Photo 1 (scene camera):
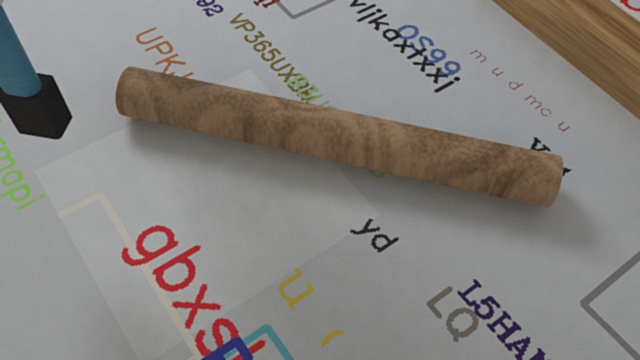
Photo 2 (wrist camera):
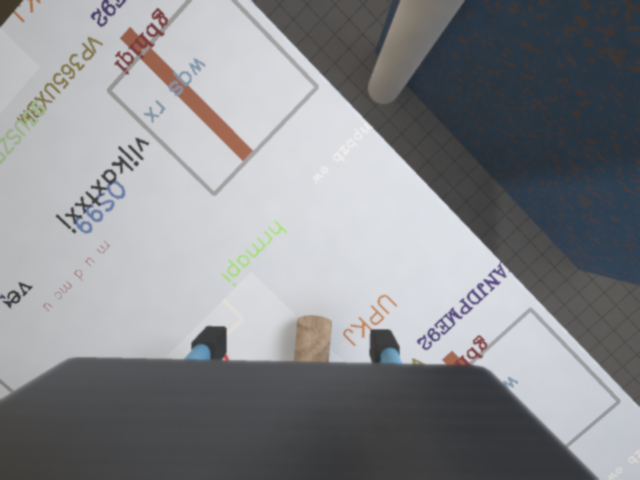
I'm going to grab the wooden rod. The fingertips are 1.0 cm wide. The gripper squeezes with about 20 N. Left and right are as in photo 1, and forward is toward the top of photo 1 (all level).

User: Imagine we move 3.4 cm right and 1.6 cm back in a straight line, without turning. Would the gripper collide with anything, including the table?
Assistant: No.
